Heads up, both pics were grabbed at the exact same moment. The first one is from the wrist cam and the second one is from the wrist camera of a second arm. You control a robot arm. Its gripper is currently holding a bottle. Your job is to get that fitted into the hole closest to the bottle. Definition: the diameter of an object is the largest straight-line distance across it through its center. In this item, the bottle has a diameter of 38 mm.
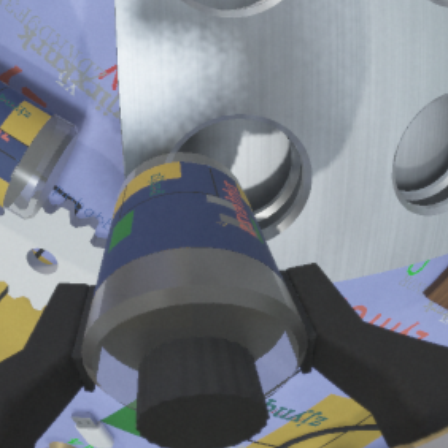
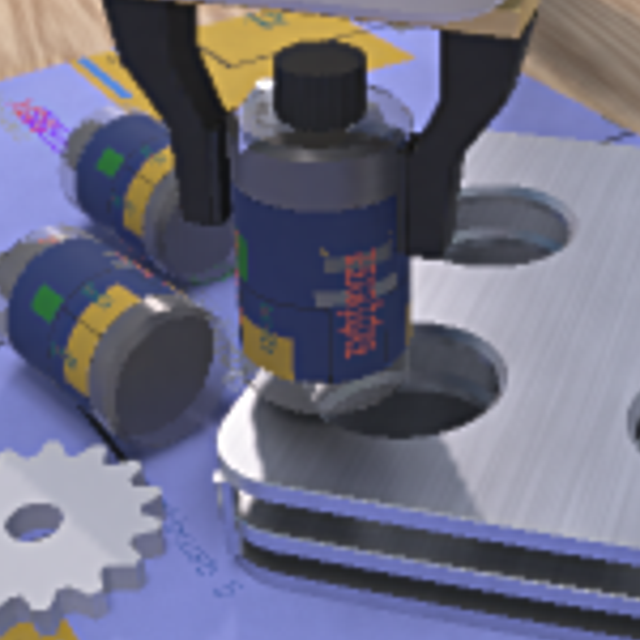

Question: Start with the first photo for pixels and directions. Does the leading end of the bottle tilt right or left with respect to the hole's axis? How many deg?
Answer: left, 3 degrees
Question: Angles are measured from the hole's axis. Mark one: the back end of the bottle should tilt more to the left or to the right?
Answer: left
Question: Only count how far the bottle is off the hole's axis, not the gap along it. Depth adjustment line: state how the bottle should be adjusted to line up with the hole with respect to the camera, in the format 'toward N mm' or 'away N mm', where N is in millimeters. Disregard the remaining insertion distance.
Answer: toward 3.8 mm
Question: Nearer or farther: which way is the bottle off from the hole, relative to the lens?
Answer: Farther
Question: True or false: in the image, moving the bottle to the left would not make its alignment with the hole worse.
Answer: False
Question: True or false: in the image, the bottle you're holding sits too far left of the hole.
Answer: True
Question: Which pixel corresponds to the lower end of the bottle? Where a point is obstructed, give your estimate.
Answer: [181, 207]
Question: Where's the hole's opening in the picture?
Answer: [237, 186]
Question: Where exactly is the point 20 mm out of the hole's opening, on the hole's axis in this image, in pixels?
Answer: [246, 218]
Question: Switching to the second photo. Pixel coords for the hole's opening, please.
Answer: [405, 376]
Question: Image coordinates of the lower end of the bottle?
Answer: [326, 369]
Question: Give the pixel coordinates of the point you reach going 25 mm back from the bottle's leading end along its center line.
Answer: [323, 274]
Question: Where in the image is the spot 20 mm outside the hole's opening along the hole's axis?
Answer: [401, 301]
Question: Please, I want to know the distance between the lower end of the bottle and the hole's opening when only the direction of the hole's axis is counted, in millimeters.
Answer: 2.5 mm
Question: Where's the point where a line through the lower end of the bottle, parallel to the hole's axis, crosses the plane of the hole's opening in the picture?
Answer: [326, 378]
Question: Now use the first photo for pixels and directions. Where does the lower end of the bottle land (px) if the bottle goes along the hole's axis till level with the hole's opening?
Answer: [181, 203]
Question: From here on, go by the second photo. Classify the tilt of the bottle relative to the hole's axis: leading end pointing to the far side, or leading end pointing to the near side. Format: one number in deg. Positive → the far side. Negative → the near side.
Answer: 1
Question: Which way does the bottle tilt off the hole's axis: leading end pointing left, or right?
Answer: left
